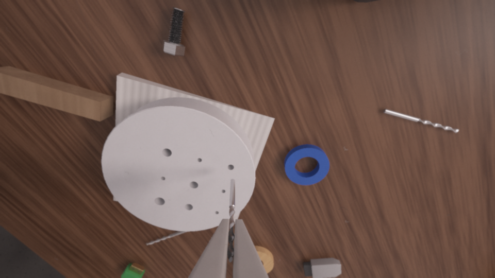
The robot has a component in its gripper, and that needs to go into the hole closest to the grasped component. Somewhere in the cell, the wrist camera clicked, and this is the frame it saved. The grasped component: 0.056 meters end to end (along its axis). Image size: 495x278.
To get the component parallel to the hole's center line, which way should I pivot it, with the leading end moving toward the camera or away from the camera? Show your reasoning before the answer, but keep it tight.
Leading end at (232, 180)
50 mm back along its center line: (231, 247)
If it were straight, that would be at (228, 250)
The difference has a component of 3.3 px toward the camera
At about 1.54 px/mm, that's 3.3 / 1.54 = 2.1 mm
Its tail end leans asin(2.1 / 50) = 2° that way, so its leading end points away from the camera
Answer: toward

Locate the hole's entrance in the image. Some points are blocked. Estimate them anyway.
(230, 167)

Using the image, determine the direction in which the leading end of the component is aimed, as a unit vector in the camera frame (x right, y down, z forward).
[-0.05, -0.40, 0.91]

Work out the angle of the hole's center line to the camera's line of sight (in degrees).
34

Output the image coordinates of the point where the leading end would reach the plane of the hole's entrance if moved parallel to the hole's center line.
(233, 167)

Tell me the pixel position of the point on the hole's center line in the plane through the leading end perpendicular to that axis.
(229, 180)
